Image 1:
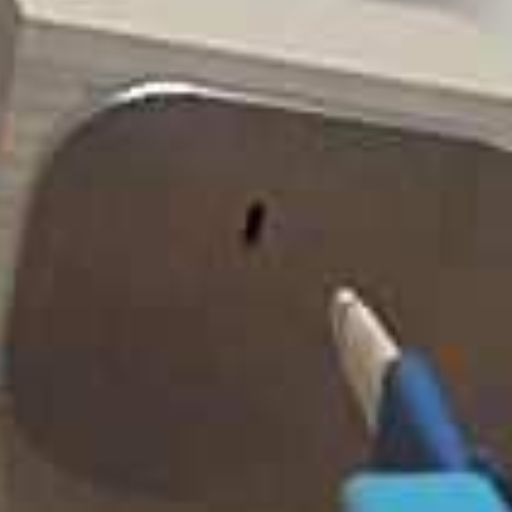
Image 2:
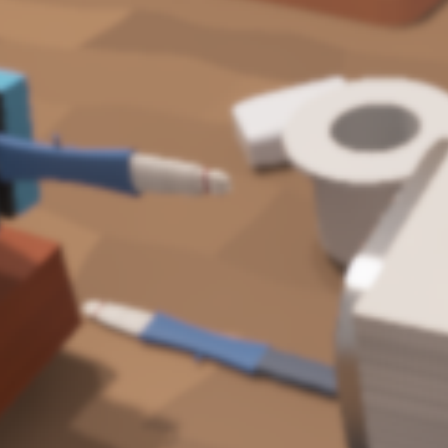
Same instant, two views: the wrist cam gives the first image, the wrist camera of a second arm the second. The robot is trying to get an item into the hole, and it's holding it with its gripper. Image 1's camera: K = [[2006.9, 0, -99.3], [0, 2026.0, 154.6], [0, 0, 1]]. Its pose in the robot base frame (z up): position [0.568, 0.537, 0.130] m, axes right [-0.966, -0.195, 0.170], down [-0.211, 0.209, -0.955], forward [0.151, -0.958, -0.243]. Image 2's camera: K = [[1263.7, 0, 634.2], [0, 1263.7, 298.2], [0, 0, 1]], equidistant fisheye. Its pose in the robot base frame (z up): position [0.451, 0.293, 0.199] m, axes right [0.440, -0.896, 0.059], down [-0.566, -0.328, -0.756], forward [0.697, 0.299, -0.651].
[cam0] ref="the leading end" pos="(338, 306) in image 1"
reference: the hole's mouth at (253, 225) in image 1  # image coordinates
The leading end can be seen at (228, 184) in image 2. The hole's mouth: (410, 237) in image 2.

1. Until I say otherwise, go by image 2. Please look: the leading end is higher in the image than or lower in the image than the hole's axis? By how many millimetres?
2.6 mm higher
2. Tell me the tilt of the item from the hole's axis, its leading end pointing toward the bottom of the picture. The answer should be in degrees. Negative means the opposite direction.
-3
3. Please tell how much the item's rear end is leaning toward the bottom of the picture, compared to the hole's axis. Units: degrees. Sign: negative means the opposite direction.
3
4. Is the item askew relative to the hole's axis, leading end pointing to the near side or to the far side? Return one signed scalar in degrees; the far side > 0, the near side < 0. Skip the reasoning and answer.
-3
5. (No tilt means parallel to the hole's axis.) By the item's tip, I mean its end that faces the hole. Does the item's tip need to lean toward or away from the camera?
It needs to lean away from the camera.
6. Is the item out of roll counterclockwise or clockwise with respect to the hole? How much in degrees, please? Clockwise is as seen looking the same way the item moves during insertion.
7° counterclockwise
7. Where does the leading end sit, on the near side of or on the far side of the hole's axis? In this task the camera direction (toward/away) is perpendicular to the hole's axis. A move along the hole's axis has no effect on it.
near side
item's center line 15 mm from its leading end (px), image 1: (393, 404)
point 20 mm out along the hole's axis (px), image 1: (308, 305)
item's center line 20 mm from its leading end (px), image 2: (117, 171)
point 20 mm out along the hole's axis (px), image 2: (282, 212)
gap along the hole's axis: 28.7 mm
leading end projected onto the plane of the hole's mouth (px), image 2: (410, 219)
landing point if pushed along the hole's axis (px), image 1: (254, 191)
